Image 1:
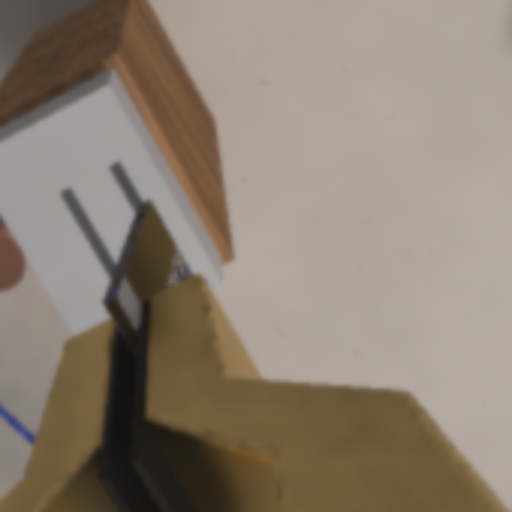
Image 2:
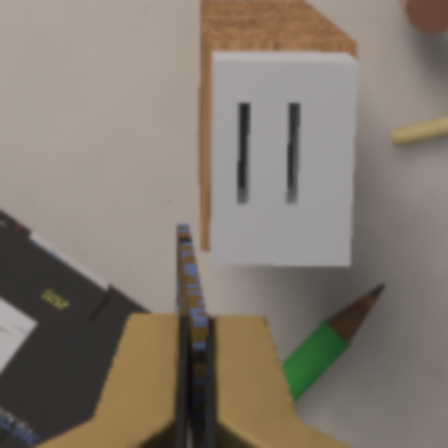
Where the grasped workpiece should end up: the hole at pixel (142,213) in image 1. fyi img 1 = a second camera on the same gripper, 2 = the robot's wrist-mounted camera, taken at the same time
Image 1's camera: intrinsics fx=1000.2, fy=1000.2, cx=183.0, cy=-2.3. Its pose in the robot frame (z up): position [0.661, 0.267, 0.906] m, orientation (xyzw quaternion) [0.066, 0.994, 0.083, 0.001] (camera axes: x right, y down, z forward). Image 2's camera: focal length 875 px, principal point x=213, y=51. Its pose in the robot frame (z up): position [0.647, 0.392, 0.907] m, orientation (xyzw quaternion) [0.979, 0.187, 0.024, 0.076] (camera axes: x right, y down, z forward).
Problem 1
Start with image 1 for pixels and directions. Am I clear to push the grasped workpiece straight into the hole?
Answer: No. Swing the grasped workpiece's tail end 6 degrees to the right, pivoting on its leading end. Move the grasped workpiece 7.4 mm to the left and 13.9 mm away from the viewer. Then push it straight in.
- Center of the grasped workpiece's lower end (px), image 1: x=183, y=269
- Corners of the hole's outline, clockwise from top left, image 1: x=108, y=166, x=119, y=160, x=176, y=259, x=165, y=264
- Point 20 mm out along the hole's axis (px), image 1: x=139, y=253
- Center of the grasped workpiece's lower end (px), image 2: x=181, y=289
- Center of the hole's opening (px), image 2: x=243, y=153
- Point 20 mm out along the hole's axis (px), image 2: x=248, y=179
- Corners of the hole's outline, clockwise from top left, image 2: x=238, y=102, x=250, y=102, x=248, y=204, x=237, y=204
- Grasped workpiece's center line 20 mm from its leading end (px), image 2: x=191, y=352
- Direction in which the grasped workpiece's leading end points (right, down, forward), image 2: [-0.11, -0.21, 0.97]
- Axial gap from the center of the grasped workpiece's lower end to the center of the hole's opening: 56.7 mm
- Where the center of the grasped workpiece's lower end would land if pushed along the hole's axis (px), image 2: x=185, y=187
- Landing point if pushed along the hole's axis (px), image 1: x=180, y=150
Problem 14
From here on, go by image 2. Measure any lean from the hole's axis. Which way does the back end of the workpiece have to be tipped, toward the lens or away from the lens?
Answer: Toward the lens
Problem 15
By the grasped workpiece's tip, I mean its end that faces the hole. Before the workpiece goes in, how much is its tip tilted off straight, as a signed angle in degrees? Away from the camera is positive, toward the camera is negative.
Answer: -3°
